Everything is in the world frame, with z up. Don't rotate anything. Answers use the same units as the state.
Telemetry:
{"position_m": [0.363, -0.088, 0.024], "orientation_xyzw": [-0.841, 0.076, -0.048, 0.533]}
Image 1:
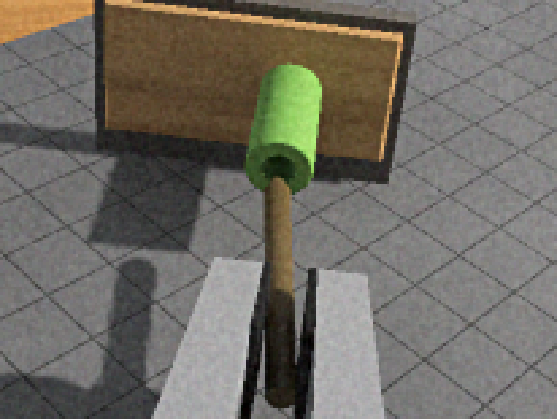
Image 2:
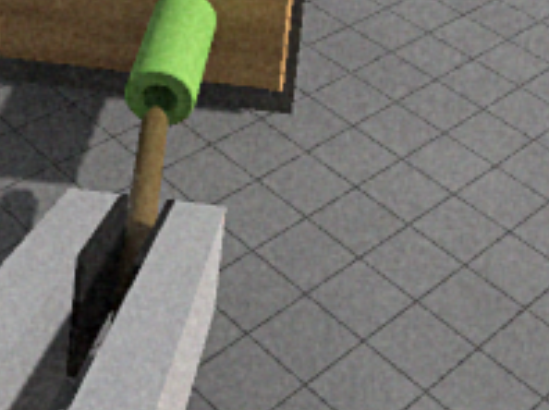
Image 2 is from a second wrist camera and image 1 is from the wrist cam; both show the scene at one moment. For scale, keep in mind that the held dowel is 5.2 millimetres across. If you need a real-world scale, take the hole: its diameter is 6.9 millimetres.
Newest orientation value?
[-0.841, 0.076, -0.048, 0.533]
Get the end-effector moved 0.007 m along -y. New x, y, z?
[0.363, -0.095, 0.024]
